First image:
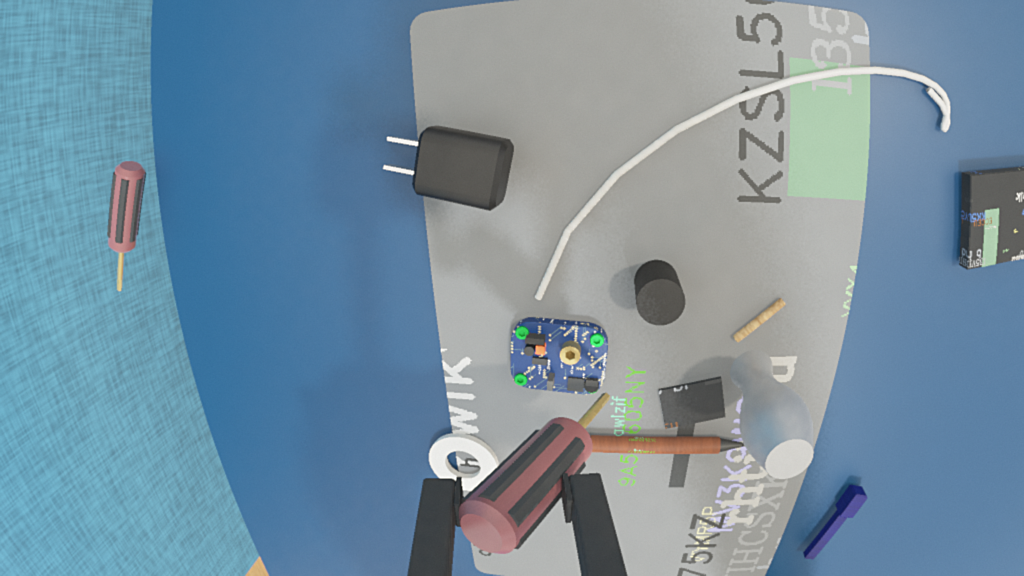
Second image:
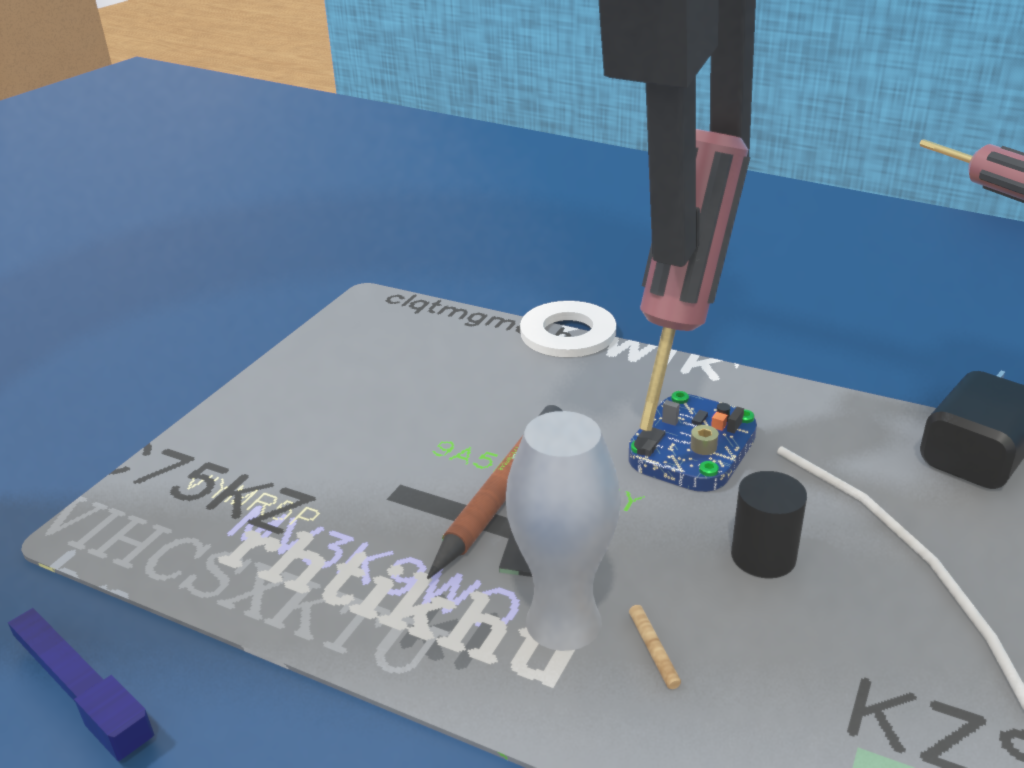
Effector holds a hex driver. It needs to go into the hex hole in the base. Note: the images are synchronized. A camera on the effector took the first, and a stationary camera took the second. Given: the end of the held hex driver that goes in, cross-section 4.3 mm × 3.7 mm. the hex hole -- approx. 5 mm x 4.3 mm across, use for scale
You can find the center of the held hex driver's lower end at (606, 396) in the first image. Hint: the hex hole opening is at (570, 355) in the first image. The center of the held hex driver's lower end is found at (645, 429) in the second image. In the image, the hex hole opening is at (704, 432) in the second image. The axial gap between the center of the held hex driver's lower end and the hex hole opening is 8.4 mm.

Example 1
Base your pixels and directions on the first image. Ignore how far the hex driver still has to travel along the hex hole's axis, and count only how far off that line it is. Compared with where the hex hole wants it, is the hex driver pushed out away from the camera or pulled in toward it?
Pushed out
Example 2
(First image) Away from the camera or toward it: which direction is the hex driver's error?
Away from the camera.
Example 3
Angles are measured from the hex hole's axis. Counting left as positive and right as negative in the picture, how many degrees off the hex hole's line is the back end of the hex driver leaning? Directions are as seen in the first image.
21°
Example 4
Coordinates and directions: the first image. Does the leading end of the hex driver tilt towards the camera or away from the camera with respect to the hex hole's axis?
Away
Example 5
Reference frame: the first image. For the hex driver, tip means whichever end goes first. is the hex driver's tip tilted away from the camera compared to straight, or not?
yes
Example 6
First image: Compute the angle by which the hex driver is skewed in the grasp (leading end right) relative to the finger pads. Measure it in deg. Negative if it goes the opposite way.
34
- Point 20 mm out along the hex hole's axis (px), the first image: (565, 378)
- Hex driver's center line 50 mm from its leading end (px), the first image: (555, 454)
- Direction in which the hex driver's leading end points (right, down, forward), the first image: [0.53, -0.26, 0.81]
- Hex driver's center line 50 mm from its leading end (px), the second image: (679, 285)
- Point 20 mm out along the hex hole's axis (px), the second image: (709, 385)
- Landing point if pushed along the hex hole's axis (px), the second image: (644, 448)
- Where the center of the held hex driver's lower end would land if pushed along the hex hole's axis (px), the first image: (606, 386)
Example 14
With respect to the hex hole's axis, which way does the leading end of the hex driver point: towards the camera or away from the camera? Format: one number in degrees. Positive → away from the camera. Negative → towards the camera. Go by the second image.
-19
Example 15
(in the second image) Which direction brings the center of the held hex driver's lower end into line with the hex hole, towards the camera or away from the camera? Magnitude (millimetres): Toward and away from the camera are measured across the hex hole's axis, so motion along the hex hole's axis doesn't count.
Away, 11.9 mm
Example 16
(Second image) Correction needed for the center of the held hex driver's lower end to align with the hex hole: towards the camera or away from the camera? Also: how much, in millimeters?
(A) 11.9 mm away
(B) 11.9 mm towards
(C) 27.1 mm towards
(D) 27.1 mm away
A
